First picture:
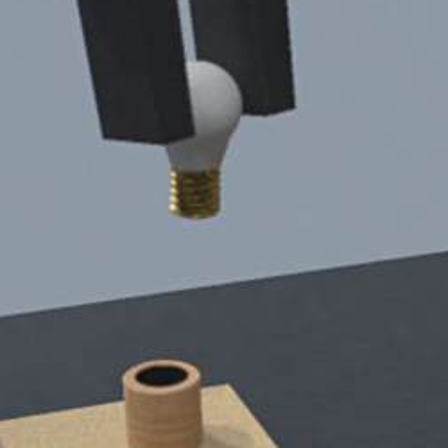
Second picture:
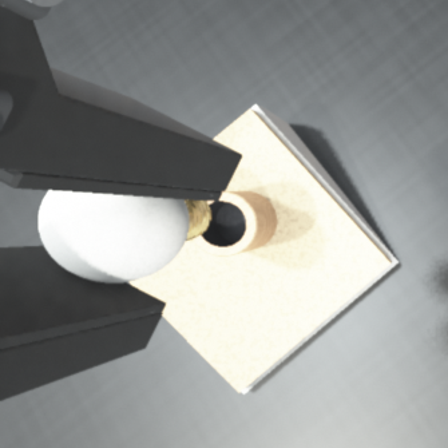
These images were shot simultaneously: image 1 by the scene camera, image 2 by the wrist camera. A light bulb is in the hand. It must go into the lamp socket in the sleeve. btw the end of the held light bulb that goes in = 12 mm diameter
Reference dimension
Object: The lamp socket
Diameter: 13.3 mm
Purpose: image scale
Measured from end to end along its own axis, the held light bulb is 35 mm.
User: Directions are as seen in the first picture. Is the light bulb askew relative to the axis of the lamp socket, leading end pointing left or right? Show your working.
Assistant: Leading end at (195, 210)
30 mm back along its center line: (196, 86)
If it were straight, that would be at (189, 85)
The difference has a component of 6.6 px right
At about 4.44 px/mm, that's 6.6 / 4.44 = 1.5 mm
Its back end leans asin(1.5 / 30) = 3° that way, so its leading end points left
So: Left

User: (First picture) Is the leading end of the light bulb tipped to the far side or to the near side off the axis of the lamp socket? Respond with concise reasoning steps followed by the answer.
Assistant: If it were straight, the light bulb would be seen about 71° from end-on
It's seen about 69° from end-on
Its back end leans 71 - 69 = 2° to the near side, so its leading end points to the far side
So: Far side
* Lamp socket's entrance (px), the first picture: (161, 375)
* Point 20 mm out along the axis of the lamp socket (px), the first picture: (157, 298)
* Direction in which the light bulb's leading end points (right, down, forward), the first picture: [0.01, 0.93, 0.37]
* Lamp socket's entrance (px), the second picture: (222, 224)
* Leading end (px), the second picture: (182, 214)
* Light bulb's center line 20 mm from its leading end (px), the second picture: (133, 220)
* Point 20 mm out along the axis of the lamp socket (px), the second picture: (187, 229)
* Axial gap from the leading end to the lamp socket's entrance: 41.3 mm
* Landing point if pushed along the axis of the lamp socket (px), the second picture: (254, 207)
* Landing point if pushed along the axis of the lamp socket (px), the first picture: (202, 373)
